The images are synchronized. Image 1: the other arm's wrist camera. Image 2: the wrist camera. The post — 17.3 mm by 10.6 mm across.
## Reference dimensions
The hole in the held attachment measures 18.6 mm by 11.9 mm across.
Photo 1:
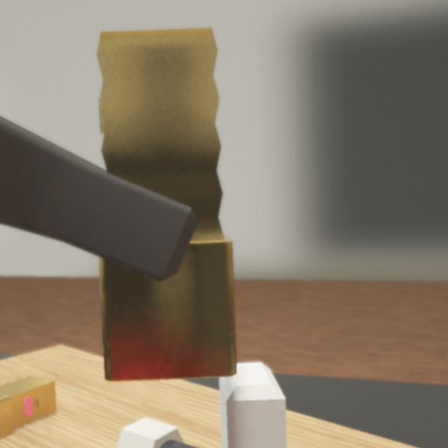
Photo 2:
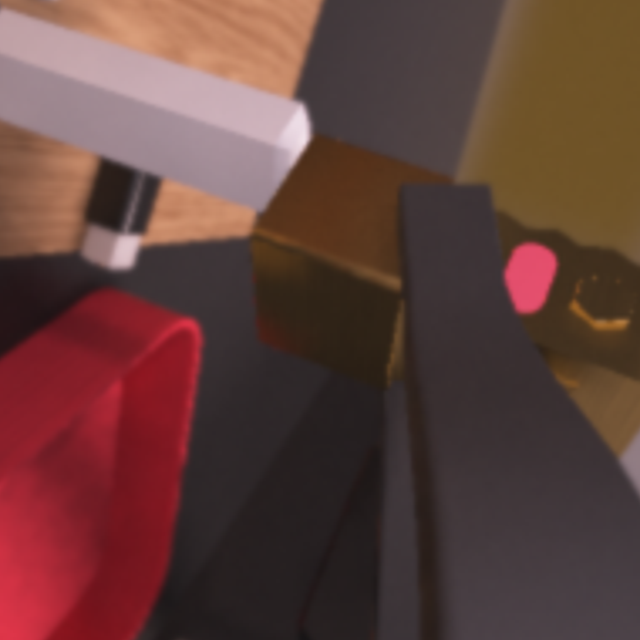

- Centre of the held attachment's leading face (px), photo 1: (170, 355)
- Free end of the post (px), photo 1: (249, 373)
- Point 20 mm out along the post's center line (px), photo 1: (245, 270)
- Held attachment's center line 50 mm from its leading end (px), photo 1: (159, 91)
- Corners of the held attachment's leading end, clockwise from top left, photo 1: (118, 338), (221, 333), (238, 377), (103, 383)
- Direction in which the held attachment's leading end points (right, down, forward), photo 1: [0.04, 1.00, 0.06]
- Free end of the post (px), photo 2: (299, 166)
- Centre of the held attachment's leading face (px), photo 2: (285, 241)
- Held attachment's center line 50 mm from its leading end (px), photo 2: (597, 354)
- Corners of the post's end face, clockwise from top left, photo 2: (308, 124), (307, 180), (291, 206), (291, 150)
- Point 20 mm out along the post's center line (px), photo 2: (411, 203)
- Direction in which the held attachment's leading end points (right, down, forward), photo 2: [-0.91, -0.34, 0.24]
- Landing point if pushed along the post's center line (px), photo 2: (259, 231)
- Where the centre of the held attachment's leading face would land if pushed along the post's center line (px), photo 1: (171, 378)

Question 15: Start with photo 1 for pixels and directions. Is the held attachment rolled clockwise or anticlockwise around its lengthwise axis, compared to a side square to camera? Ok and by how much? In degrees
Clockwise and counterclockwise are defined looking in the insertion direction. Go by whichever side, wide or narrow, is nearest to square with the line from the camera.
0°

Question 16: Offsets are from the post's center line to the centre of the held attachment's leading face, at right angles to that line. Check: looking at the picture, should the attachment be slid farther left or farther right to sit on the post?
Farther right

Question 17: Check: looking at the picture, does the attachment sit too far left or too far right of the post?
Too far left

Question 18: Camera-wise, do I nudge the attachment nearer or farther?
farther

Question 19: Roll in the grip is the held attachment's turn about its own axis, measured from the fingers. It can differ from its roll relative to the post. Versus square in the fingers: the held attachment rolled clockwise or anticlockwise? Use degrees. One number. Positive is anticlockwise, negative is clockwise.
0

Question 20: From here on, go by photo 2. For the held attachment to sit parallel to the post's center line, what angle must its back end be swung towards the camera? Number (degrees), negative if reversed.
0
